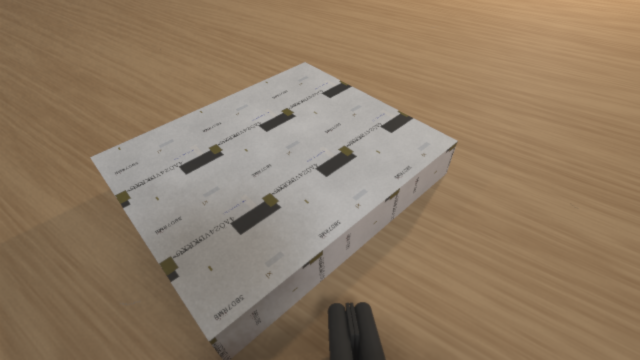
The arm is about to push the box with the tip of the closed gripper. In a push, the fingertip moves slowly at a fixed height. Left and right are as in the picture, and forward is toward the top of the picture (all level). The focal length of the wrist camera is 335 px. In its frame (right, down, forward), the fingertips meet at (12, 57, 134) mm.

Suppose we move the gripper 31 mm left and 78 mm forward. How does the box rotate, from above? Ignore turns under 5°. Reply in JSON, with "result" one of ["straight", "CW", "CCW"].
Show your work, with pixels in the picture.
The push goes from (349, 322) to (286, 182).
In the picture, it goes mostly up.
The center of mass is at (277, 165). Projected to the push's height, it's at (278, 169).
The push's line passes through the center of mass.
Pushing up, through the center of mass, slides it with almost no turn.
Answer: {"result": "straight"}
